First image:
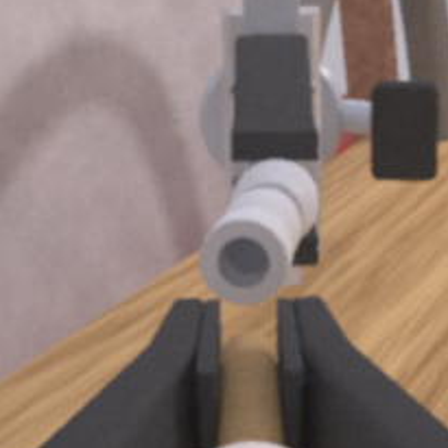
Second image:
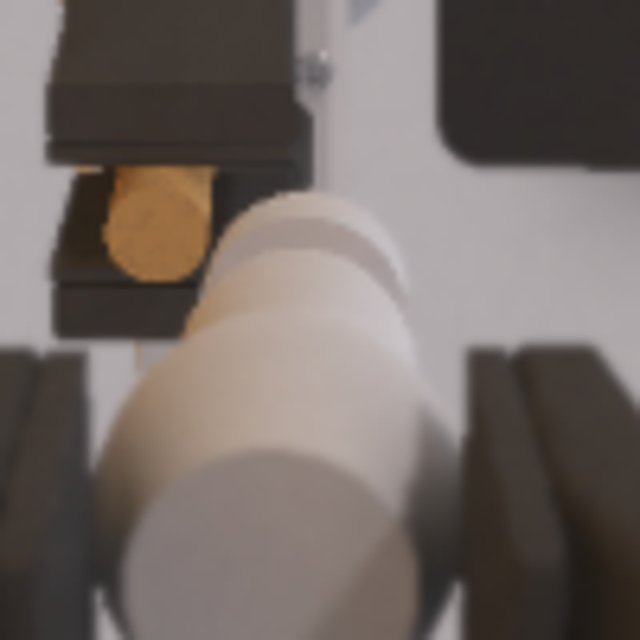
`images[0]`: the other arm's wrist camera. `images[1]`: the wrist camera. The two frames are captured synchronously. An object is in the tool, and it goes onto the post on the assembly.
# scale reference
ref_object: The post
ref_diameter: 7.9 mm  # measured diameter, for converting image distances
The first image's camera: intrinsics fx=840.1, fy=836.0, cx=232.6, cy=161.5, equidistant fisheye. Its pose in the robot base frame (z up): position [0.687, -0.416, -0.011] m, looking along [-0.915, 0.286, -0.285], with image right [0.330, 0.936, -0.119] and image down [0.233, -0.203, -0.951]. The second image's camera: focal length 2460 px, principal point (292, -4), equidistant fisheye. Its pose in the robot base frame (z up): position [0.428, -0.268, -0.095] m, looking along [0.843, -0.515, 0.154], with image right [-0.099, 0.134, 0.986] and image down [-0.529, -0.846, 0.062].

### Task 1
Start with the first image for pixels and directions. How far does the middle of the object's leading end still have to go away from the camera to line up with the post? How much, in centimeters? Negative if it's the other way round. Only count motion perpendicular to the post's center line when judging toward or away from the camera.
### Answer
1.15

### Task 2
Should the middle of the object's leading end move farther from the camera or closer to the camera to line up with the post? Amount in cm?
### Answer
1.15 cm farther

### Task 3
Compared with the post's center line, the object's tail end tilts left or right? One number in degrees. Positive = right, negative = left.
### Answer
8
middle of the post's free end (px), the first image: (248, 355)
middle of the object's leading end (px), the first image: (243, 262)
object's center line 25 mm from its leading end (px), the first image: (260, 231)
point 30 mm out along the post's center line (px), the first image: (247, 293)
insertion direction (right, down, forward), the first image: [-0.01, 0.16, -0.99]
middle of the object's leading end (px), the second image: (306, 289)
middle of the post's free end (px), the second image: (157, 234)
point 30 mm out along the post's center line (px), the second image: (136, 373)
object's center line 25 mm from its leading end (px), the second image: (296, 368)
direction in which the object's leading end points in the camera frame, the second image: [0.03, -0.08, 1.00]
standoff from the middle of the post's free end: 1.13 cm
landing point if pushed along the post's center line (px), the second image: (304, 242)
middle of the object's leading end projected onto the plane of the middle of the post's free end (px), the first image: (243, 284)
